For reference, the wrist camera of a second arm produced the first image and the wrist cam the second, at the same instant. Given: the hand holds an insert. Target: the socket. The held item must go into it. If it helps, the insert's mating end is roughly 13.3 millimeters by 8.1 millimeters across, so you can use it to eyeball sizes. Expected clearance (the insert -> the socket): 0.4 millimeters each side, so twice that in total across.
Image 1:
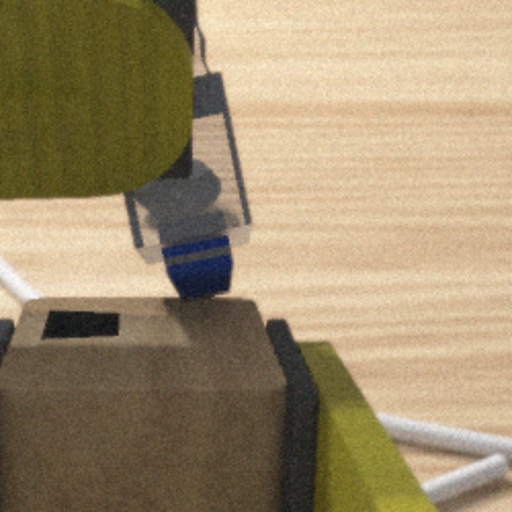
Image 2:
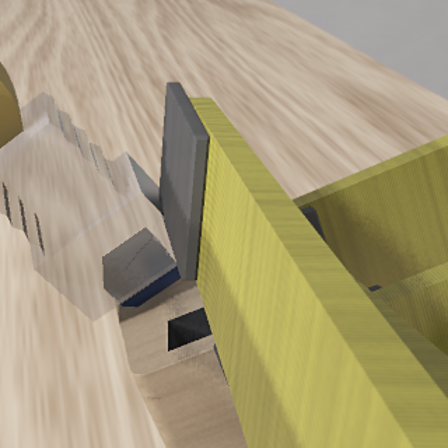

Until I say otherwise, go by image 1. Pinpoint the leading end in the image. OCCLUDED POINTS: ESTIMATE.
(206, 296)
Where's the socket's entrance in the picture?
(82, 324)
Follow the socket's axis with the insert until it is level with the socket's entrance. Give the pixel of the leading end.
(206, 313)
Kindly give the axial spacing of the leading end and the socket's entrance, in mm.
2.2 mm
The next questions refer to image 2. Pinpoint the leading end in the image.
(155, 282)
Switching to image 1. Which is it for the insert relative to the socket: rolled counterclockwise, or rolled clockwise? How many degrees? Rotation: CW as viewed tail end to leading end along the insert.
clockwise, 2.5°
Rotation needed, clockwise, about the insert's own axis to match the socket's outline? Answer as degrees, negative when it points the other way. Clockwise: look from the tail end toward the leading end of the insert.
-2.5
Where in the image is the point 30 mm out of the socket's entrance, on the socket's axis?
(78, 65)
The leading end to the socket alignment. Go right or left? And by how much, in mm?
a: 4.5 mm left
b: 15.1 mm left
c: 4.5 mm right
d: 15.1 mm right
b
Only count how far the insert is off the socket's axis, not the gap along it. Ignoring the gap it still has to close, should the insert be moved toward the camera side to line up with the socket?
Yes
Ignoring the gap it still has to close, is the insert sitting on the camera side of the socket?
No
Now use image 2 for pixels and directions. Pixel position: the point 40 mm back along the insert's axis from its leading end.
(24, 153)
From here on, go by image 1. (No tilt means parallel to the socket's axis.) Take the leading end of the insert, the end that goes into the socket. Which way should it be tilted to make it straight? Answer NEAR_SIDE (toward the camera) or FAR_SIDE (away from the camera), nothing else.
FAR_SIDE
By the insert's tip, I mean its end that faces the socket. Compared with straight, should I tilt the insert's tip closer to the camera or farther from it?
Farther from the camera.
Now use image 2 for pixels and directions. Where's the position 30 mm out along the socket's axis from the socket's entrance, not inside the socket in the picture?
(140, 179)
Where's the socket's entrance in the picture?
(201, 322)
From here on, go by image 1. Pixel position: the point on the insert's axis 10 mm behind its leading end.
(190, 217)
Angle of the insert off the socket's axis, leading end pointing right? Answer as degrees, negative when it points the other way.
11.7
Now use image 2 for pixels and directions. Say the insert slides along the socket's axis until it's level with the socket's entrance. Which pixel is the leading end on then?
(159, 291)
